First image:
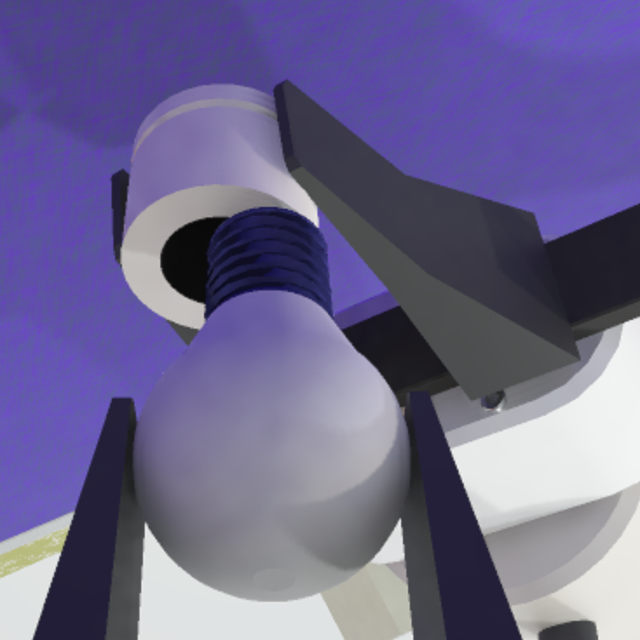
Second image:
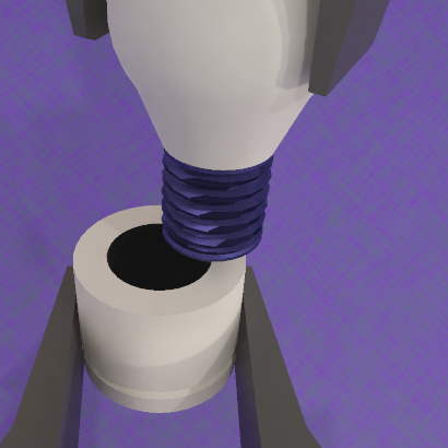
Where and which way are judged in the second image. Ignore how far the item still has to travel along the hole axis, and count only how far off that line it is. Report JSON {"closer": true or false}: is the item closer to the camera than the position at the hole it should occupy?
{"closer": false}

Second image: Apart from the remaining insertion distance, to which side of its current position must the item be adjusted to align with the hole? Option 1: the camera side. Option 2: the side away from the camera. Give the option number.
1

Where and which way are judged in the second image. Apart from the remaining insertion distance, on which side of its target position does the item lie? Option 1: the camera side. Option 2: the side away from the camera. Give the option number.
2

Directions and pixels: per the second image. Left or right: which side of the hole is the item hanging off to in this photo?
right

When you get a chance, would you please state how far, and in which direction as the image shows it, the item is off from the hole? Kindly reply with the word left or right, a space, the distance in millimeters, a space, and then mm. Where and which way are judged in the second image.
right 8.6 mm
